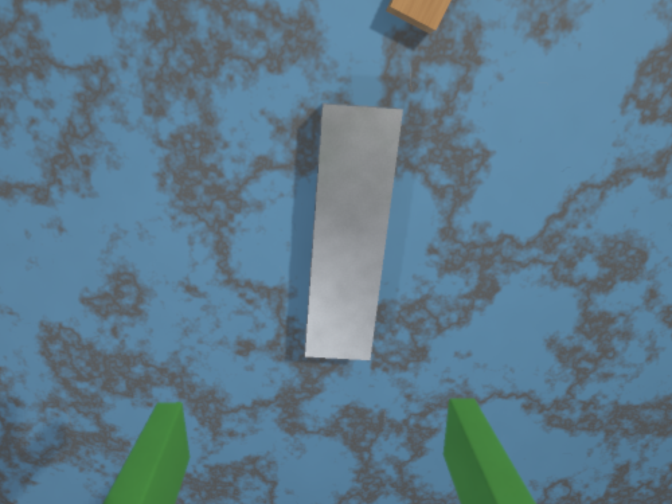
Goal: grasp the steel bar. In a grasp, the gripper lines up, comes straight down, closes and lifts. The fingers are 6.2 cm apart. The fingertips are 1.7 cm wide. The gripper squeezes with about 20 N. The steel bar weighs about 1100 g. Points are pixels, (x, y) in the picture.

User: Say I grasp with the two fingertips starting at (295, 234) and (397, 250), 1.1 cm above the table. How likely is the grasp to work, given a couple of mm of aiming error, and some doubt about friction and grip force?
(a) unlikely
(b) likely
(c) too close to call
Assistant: b
